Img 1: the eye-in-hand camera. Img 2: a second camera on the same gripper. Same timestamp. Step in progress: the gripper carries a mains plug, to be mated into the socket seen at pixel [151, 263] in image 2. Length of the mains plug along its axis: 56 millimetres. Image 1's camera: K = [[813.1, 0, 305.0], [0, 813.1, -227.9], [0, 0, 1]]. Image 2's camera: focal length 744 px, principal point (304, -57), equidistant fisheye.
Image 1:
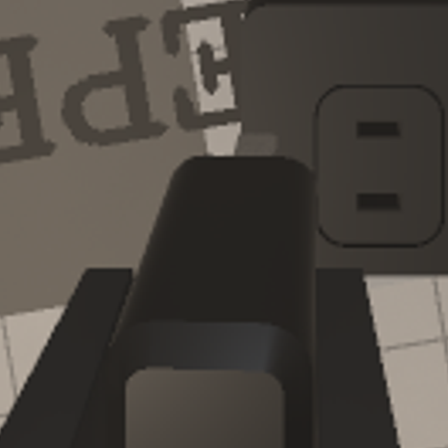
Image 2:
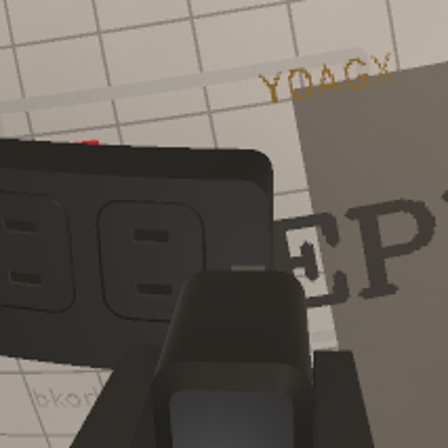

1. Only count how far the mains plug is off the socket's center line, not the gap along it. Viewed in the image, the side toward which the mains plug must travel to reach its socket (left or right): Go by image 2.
Left

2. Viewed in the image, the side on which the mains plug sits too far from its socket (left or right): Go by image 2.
Right

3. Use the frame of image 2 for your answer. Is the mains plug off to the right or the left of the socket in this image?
The right

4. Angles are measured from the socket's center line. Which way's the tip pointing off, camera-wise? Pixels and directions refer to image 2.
Away from the camera.

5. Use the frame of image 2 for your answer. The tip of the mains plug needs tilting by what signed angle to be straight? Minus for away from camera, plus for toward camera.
+3.6°
